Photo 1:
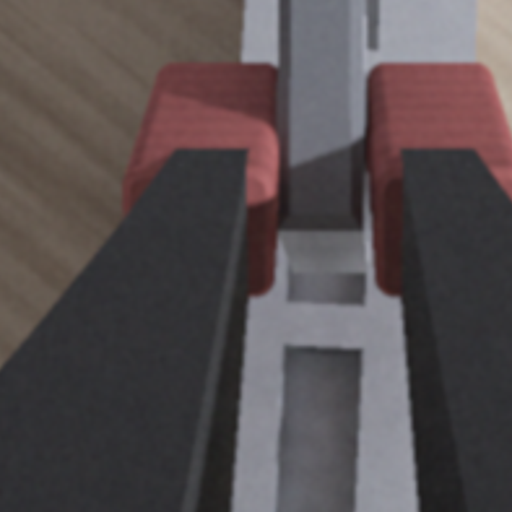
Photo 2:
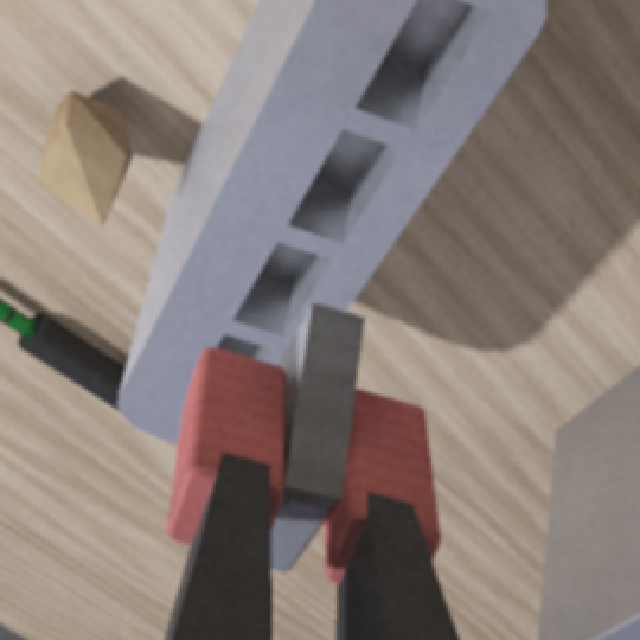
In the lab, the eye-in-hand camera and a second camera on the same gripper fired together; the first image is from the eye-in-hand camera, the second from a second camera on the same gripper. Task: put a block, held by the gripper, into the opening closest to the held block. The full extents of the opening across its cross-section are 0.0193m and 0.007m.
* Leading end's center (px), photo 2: [315, 346]
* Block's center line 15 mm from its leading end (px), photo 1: [324, 113]
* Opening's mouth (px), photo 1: [331, 194]
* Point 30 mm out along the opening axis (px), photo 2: [299, 418]

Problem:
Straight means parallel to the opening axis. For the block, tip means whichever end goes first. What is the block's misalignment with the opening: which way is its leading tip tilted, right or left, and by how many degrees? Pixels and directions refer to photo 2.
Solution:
Left, 2 degrees

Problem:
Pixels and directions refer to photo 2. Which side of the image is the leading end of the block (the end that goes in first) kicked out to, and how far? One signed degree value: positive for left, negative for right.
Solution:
2°
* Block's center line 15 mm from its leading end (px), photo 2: [296, 473]
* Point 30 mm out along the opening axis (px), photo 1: [332, 122]

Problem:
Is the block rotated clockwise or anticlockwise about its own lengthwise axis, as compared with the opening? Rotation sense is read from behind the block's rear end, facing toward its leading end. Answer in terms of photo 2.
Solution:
Anticlockwise

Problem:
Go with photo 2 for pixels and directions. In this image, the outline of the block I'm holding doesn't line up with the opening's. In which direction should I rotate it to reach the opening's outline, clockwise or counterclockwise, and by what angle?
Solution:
Clockwise, 3°.
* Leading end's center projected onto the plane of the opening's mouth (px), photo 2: [345, 185]
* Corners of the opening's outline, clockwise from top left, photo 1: [297, 86], [375, 90], [365, 306], [285, 302]
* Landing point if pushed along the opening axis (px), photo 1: [330, 204]
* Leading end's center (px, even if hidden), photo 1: [330, 156]

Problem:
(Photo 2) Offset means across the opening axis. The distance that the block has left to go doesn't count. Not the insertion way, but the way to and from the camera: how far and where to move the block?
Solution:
1 mm farther from the camera
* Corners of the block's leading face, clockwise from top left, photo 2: [319, 302], [355, 312], [311, 386], [278, 378]
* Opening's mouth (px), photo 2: [342, 189]
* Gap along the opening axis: 22 mm

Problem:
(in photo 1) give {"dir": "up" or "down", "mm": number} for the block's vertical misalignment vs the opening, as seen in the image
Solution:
{"dir": "down", "mm": 1}

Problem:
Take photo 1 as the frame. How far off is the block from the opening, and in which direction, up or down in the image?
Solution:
1 mm down
